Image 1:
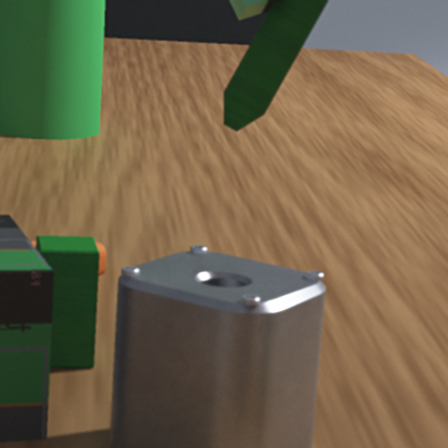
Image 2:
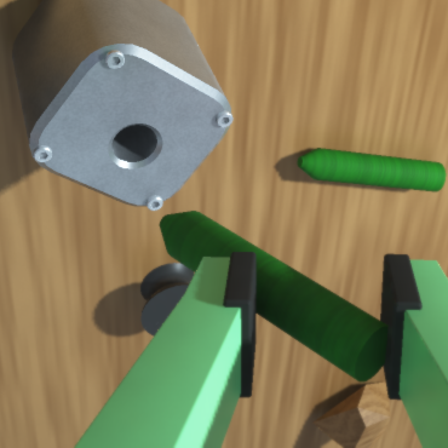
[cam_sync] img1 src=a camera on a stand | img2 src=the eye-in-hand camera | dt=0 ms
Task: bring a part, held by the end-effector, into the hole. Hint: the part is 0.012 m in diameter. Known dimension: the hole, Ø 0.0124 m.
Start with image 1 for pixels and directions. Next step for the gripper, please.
Tilt the part's tail end 25° to the left and 10° toward the viewer, pivoting on its tip. Move the part 1 mm to the right and 5 mm toward the viewer. Then guide it straight in.

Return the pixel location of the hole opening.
(223, 279)

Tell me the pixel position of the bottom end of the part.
(230, 128)

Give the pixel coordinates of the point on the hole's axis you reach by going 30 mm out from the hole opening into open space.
(231, 165)

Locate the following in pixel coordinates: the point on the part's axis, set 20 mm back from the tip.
(268, 59)

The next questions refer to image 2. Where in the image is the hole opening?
(135, 146)

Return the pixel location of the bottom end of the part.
(166, 222)

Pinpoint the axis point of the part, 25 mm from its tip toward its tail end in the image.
(239, 268)

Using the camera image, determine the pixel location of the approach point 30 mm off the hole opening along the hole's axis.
(160, 216)

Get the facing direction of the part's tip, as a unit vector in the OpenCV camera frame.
[-0.73, -0.36, 0.58]

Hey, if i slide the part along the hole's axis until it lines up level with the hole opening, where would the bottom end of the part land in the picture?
(133, 130)

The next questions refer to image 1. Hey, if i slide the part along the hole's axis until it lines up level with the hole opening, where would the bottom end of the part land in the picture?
(219, 274)
